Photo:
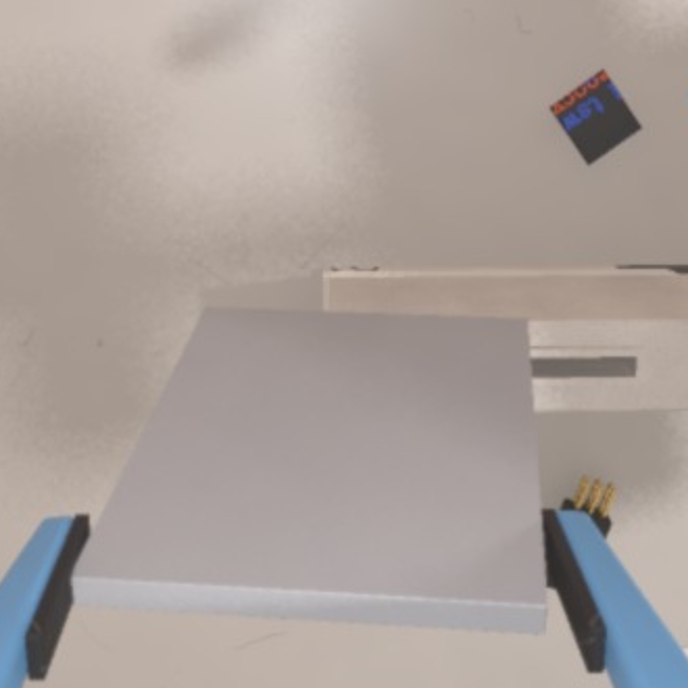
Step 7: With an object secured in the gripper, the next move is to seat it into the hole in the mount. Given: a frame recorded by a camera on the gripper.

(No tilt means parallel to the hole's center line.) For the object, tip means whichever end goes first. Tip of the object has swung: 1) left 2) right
2

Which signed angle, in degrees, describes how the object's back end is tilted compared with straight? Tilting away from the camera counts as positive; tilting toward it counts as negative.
+6°

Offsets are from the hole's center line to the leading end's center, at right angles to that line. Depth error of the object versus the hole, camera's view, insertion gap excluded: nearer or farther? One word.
nearer

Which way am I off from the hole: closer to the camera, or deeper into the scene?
Closer to the camera.

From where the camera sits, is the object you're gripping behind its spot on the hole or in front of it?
In front

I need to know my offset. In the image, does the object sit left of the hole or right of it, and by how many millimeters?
Left of it, 22.7 mm

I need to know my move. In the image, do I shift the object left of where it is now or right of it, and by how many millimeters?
Right of it, 22.7 mm

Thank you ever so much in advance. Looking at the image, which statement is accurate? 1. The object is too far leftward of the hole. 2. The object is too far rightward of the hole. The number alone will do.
1
